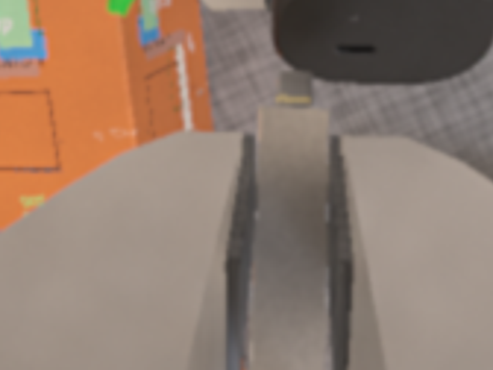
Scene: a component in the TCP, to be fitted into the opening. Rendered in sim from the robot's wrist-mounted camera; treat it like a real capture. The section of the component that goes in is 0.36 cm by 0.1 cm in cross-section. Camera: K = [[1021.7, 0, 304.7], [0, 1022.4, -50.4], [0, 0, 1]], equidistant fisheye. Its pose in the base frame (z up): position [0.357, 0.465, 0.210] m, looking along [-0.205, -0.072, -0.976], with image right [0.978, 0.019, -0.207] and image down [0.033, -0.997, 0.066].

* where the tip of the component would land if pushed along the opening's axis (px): (295, 48)
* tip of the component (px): (294, 73)
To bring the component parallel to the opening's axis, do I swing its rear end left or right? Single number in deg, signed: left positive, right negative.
-0.2
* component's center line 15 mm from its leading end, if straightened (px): (291, 210)
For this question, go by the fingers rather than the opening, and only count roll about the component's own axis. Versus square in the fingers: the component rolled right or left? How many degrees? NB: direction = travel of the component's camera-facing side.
Hard to tell from this view: probably between 9.0 degrees left and 28.0 degrees right. I'd look again from closer, or from another side.
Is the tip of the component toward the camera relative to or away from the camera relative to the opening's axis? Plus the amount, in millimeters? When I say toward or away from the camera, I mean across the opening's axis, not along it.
0.2 mm toward
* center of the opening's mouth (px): (355, 50)
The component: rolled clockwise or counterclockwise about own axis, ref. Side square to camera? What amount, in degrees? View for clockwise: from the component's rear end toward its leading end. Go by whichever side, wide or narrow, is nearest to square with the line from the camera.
Hard to tell from this view: somewhere between 9.0 degrees clockwise and 29.0 degrees counterclockwise. I'd look again from closer, or from another side.
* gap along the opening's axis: 2.9 mm
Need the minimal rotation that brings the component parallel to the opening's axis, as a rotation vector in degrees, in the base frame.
[-2, 0, 1]
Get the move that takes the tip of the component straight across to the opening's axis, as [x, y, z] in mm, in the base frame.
[6.0, -0.1, -1.3]
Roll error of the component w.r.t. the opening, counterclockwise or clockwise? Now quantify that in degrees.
Hard to tell from this view: probably between 24.0 degrees clockwise and 14.0 degrees counterclockwise. I'd look again from closer, or from another side.
